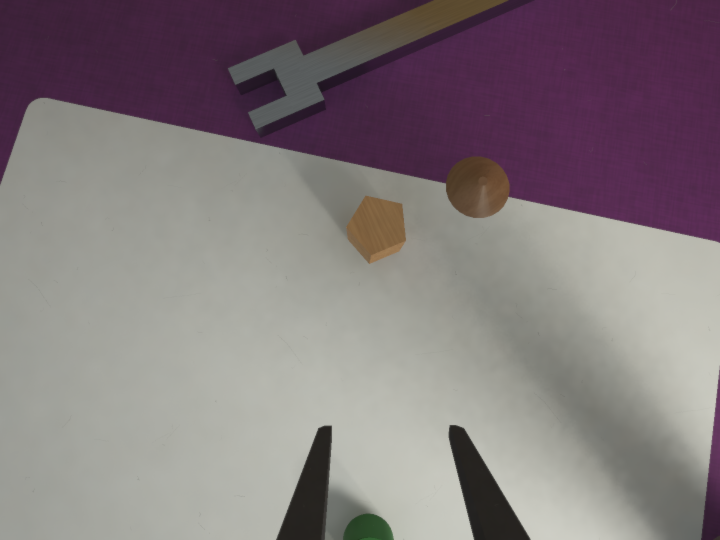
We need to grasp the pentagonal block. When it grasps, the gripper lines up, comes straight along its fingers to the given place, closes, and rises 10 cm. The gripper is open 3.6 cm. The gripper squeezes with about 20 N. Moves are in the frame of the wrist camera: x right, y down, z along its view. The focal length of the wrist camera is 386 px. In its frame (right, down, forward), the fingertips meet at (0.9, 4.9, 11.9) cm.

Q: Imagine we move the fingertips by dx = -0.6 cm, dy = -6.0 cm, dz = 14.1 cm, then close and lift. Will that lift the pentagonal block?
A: No

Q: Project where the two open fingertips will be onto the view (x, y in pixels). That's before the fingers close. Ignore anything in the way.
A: (339, 254) and (392, 254)
